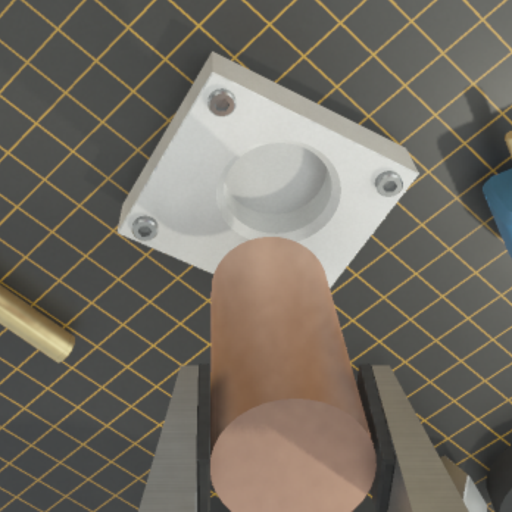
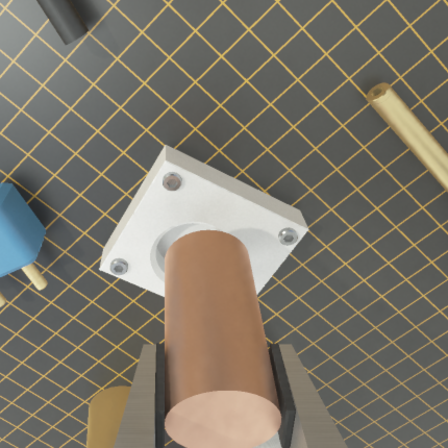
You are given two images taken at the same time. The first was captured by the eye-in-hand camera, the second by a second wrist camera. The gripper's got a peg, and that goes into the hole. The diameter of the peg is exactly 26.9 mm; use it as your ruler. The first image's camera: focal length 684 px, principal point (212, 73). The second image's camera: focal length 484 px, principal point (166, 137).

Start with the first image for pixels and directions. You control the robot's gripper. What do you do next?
Swing the peg's rear end 8° away from the viewer, pivoting on its tip. Shift the peg 5 mm to the right and 13 mm toward the viewer. Then guide it straight in.
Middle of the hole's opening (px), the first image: (278, 194)
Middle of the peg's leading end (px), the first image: (269, 288)
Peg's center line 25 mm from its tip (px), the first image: (279, 362)
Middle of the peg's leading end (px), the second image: (206, 261)
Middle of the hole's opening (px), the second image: (192, 257)
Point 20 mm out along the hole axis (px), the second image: (195, 296)
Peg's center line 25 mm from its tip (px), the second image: (213, 329)
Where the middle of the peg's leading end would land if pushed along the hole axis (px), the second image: (202, 227)
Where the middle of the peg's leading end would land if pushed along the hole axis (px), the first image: (263, 237)
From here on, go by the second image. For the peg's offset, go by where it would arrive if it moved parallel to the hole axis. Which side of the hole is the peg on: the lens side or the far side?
the lens side
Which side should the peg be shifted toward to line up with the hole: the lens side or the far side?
the far side
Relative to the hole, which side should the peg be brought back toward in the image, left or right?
Left
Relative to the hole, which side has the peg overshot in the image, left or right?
Right
